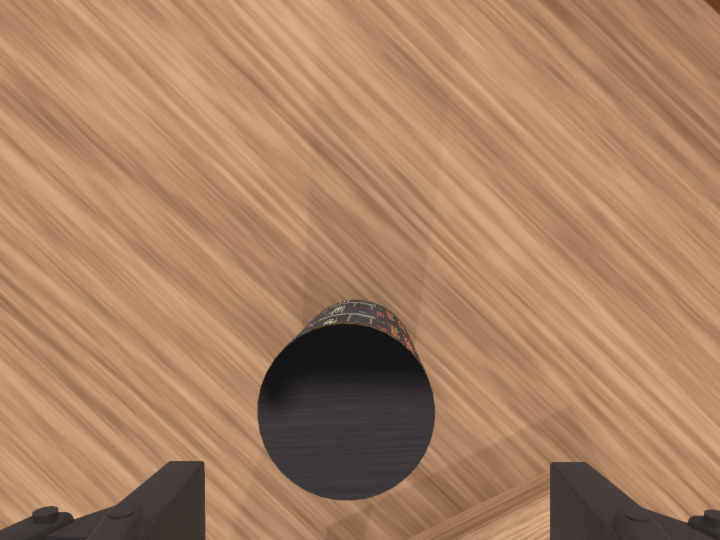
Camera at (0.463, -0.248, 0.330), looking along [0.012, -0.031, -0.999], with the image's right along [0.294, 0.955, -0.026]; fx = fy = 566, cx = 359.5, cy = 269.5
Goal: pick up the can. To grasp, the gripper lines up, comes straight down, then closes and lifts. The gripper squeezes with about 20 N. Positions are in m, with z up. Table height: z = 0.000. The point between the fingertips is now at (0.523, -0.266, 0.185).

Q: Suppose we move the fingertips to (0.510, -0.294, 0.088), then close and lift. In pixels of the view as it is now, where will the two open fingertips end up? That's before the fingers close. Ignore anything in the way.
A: (201, 394) and (408, 394)

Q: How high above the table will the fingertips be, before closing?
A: 0.088 m

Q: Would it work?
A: No
